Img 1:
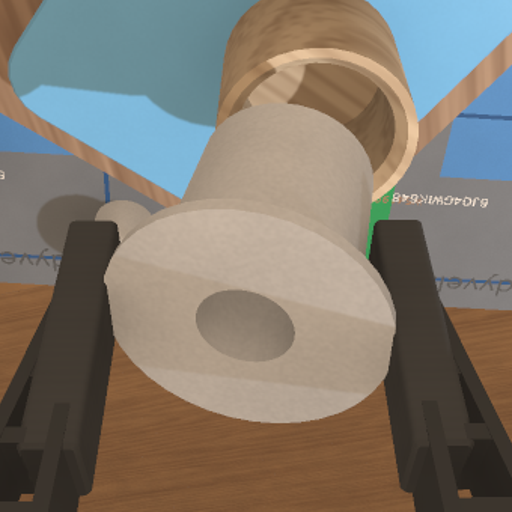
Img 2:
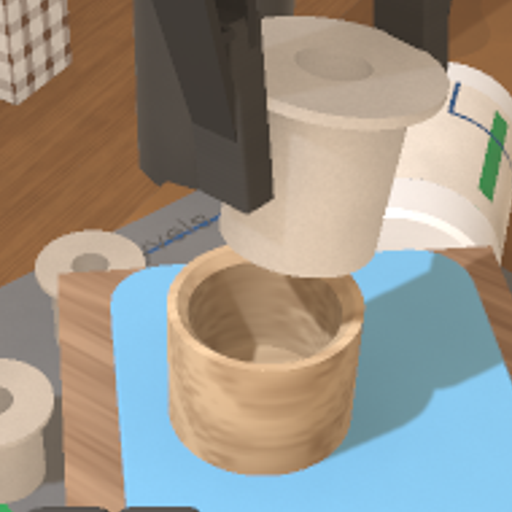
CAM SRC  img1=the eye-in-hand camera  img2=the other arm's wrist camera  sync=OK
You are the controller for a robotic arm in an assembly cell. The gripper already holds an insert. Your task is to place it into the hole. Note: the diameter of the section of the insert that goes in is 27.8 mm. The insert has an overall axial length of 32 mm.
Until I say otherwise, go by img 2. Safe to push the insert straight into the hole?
Not yet. Swing the insert's back end 7° left and 8° closer to the camera, pivoting on its leading end. Move the insert 5 mm left and 3 mm closer to the camera. Then slide it straight in.
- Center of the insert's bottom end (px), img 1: [286, 177]
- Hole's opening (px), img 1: [316, 139]
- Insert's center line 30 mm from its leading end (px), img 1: [248, 314]
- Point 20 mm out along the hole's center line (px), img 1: [322, 210]
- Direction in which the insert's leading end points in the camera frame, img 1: [0.19, -0.55, 0.81]
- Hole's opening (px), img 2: [265, 302]
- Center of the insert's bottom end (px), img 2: [297, 233]
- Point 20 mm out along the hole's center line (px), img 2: [269, 214]
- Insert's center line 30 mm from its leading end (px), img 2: [330, 76]
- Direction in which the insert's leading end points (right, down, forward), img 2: [-0.11, 0.78, 0.61]
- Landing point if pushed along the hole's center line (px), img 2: [293, 293]
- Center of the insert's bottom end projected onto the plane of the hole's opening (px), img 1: [285, 131]
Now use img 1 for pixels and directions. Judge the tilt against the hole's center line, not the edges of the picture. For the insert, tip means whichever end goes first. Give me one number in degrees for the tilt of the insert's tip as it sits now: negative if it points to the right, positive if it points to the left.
-10°
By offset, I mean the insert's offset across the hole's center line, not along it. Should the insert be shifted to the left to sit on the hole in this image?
No
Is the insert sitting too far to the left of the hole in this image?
Yes
